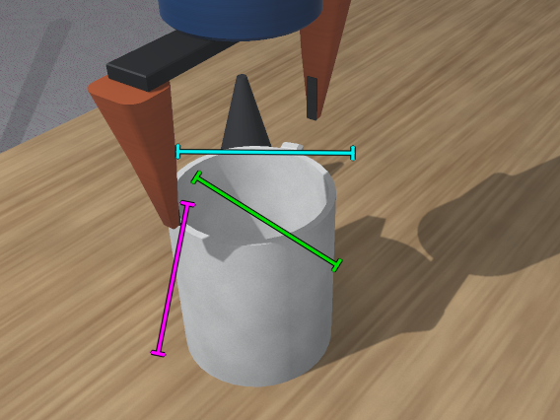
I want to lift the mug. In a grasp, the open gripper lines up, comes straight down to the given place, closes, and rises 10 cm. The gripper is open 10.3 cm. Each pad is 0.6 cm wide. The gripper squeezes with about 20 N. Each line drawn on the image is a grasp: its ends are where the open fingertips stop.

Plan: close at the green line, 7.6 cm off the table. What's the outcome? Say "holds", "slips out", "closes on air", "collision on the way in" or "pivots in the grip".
holds
